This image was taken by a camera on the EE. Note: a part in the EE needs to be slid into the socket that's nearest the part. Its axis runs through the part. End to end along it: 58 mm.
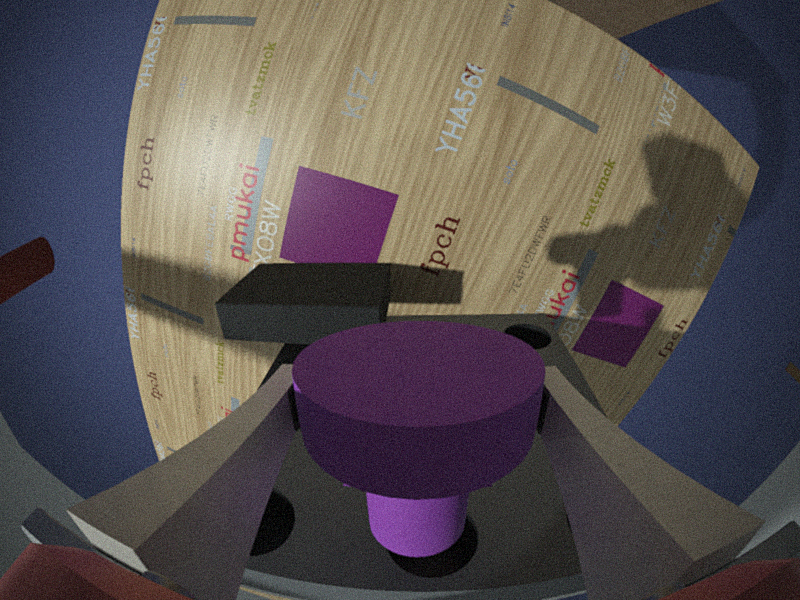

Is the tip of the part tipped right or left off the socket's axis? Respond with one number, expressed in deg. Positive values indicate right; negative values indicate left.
0.0
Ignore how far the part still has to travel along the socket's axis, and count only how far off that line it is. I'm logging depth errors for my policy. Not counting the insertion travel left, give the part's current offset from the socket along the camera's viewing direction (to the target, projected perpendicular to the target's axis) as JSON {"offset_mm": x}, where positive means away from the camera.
{"offset_mm": -3}
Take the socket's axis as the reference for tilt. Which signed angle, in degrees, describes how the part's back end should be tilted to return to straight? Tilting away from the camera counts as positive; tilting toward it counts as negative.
-12.8°
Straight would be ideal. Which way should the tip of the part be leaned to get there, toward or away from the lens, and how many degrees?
Away from the lens, 12.8°
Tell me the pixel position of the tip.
(417, 522)
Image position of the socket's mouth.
(432, 536)
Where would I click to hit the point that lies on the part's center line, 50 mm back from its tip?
(418, 385)
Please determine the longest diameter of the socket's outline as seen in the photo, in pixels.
93 px
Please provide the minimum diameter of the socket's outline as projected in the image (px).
78 px
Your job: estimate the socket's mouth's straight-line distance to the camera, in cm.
13.3 cm
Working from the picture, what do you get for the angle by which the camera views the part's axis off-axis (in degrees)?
39.8°
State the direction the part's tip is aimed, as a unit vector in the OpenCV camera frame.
[0.02, 0.97, 0.22]
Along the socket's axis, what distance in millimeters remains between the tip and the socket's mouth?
19 mm
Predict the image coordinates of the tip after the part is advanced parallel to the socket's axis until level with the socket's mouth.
(417, 544)
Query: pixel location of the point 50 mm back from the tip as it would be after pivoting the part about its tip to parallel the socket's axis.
(416, 414)
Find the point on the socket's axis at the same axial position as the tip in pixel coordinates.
(434, 513)
